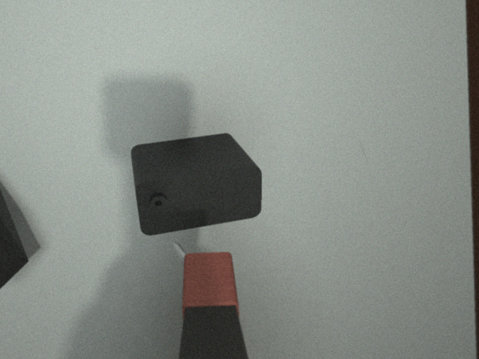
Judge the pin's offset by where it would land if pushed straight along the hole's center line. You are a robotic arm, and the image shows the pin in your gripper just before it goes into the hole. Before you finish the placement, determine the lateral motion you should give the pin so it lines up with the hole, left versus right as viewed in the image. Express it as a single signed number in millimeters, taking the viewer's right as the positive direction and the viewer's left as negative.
-2 mm
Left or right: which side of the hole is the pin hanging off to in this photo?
right
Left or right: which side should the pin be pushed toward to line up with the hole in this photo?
left
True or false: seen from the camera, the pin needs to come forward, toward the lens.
False
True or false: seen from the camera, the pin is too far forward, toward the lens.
True
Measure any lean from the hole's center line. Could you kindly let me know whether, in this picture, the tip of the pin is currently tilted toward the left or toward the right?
The tip is tilted toward the left.
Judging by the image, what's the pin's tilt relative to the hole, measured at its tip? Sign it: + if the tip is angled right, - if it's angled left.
-12°
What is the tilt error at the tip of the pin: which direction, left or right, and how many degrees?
Left, 12°
